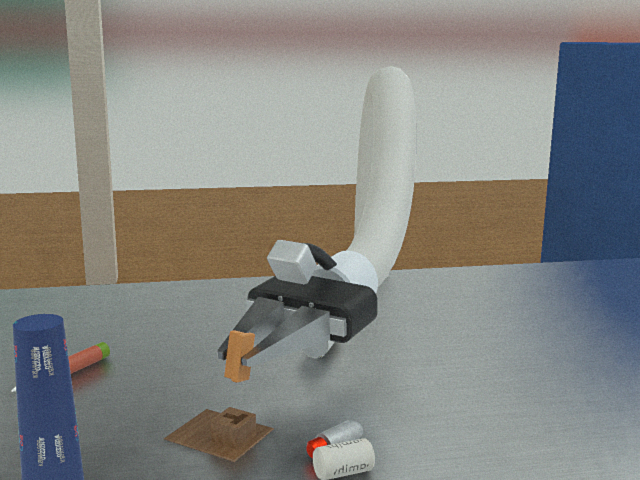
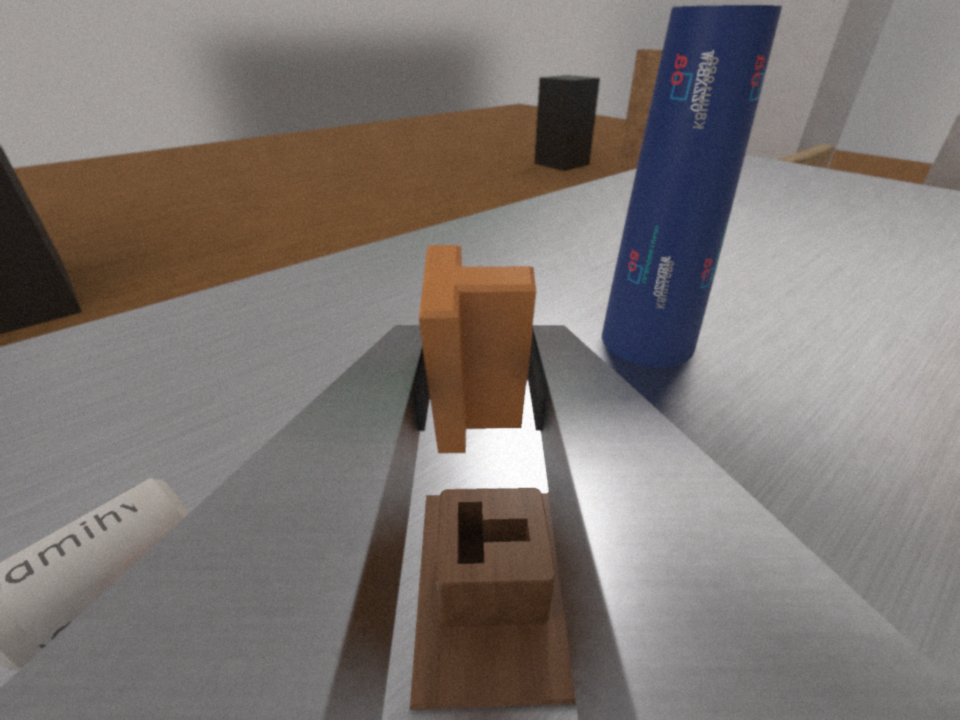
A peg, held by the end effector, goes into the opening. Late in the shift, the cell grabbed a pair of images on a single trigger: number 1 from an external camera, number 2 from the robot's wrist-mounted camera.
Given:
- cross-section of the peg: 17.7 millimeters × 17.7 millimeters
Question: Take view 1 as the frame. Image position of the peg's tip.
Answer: (234, 379)
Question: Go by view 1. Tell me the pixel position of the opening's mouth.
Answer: (233, 417)
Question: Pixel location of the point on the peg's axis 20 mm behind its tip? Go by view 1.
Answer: (237, 355)
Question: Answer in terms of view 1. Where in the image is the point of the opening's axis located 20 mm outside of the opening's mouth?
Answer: (233, 396)
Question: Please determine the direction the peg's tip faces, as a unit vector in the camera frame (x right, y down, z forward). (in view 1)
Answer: [-0.13, 0.99, 0.06]
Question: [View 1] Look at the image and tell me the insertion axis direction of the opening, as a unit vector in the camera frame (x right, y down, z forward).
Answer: [-0.01, 0.97, 0.26]
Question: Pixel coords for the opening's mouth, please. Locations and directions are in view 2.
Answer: (493, 530)
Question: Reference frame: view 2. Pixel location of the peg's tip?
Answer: (480, 419)
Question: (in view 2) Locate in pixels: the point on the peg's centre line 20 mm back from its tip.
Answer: (480, 359)
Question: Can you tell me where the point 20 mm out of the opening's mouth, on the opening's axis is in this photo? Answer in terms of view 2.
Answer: (494, 478)
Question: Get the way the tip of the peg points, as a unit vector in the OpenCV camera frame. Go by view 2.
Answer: [0.01, 0.66, 0.75]
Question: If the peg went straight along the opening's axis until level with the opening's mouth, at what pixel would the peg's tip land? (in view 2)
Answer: (480, 525)
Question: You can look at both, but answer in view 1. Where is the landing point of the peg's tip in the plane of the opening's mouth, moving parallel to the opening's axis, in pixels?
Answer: (235, 418)
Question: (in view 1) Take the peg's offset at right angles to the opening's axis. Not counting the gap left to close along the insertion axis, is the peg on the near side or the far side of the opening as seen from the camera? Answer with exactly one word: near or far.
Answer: near
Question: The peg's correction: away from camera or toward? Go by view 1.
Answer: Away from the camera.
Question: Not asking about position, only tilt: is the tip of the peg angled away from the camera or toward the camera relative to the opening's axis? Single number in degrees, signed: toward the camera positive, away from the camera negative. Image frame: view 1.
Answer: 11
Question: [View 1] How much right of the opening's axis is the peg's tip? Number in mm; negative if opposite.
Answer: 1.6
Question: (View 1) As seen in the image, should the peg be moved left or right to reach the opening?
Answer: Left
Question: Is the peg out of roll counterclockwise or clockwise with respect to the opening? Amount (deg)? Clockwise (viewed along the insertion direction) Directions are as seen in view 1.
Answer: clockwise, 2 degrees
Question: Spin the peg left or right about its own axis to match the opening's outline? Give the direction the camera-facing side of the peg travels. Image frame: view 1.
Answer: right
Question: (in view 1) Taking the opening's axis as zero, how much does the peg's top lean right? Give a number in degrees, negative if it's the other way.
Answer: 8
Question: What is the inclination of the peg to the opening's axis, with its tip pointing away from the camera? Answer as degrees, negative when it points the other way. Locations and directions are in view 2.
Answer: 14
